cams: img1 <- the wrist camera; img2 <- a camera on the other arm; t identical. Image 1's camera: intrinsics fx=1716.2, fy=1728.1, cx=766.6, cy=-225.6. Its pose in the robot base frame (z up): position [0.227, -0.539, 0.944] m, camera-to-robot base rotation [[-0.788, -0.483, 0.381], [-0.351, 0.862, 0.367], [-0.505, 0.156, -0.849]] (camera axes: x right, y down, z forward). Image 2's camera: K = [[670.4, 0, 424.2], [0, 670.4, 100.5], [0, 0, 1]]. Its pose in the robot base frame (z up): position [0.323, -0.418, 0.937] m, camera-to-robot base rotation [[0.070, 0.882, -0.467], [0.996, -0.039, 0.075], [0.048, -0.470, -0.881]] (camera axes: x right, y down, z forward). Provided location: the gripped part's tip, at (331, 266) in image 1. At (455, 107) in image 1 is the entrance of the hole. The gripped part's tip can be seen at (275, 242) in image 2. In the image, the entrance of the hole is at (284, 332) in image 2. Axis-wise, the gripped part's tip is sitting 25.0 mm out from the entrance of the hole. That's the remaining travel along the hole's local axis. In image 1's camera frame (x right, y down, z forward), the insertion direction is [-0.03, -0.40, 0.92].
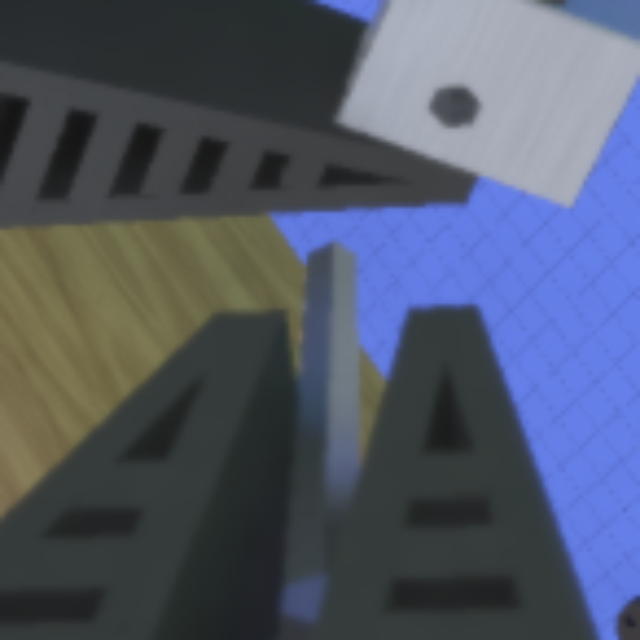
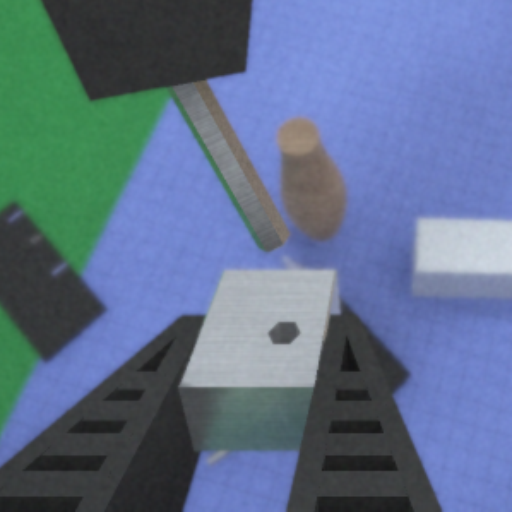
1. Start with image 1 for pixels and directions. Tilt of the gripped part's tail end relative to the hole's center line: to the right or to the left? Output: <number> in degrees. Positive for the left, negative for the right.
-6

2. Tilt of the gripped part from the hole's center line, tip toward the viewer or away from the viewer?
Away

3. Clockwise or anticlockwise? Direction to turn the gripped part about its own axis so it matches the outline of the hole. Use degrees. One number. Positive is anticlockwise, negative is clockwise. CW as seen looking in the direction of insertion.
-16
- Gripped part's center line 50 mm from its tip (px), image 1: (320, 586)
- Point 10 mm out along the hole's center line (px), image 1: (440, 167)
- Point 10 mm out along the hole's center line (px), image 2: (278, 287)
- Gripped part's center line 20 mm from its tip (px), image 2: (209, 124)
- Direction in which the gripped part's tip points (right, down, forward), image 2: [0.35, 0.86, 0.38]
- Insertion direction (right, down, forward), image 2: [0.00, 0.89, 0.46]
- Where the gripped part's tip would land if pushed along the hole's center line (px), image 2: (291, 365)
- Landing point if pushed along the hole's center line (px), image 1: (382, 102)

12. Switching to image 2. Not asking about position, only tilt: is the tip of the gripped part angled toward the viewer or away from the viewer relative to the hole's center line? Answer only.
Toward
